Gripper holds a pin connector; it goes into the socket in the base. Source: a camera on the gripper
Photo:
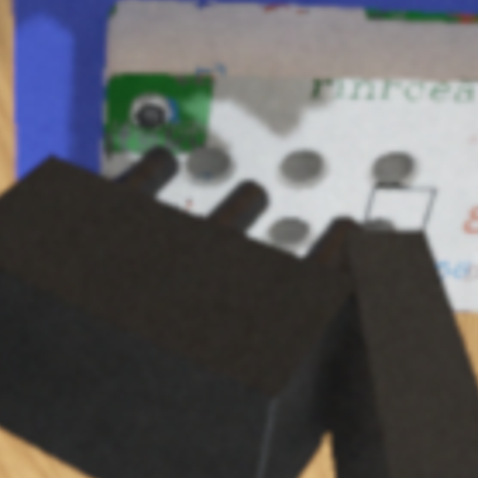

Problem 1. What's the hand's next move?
Swing the pin connector's tail end 31° to the right and 14° away from the viewer, pivoting on its leading end. Roll it 3° clockwise, as seen from its tail end. Shift the pin connector 6 mm to the right and 7 mm away from the viewer. Then slide it straight in.
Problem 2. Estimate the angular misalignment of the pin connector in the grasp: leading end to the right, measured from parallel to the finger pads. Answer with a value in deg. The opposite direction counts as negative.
33
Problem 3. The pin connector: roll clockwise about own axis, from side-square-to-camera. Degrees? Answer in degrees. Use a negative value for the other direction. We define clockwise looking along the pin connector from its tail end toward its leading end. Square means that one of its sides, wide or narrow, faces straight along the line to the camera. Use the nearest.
-26
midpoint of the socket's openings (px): [295, 203]
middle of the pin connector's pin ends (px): [247, 236]
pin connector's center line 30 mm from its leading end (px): [106, 391]
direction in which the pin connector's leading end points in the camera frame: [0.54, -0.36, 0.76]
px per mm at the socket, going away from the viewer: 5.4
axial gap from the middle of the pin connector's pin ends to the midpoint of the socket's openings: 11 mm
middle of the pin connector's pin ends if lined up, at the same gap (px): [305, 267]
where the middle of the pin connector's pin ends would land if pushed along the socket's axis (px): [241, 172]
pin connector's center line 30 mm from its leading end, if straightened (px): [269, 450]
